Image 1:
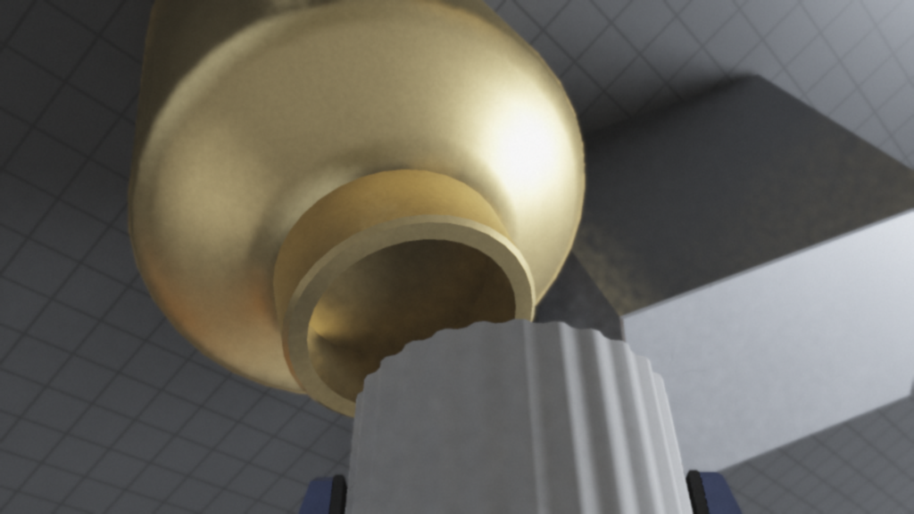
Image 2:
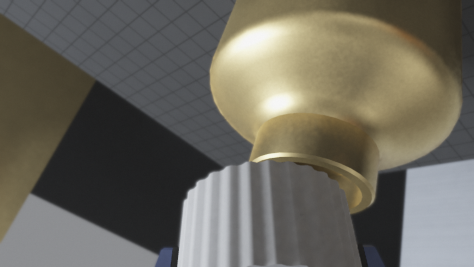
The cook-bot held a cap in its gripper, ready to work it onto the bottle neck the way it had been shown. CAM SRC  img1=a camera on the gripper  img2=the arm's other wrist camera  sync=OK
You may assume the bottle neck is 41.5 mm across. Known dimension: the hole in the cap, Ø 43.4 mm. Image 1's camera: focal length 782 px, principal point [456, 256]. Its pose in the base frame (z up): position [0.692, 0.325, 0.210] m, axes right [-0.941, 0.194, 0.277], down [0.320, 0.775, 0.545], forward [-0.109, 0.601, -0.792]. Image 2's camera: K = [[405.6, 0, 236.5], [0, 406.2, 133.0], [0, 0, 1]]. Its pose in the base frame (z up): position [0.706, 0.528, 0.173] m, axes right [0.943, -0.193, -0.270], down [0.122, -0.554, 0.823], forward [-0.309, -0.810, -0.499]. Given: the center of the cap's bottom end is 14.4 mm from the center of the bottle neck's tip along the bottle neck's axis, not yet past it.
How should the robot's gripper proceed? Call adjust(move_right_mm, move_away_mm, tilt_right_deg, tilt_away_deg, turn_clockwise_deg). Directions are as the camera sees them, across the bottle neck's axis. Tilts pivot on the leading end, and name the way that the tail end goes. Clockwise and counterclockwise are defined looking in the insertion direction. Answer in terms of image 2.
adjust(11.2, 8.5, -16, 12, 0)
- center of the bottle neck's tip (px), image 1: [415, 329]
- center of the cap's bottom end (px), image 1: [510, 415]
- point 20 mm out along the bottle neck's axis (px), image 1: [448, 418]
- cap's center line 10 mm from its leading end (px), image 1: [513, 475]
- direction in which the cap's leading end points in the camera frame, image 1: [0.00, -0.73, 0.69]
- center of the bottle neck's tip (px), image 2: [307, 188]
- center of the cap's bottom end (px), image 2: [264, 211]
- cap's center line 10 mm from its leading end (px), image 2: [266, 243]
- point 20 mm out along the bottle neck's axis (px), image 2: [295, 248]
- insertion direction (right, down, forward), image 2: [0.27, -0.82, 0.50]
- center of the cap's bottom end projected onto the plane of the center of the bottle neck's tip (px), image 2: [275, 169]
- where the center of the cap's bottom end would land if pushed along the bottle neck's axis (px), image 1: [481, 355]
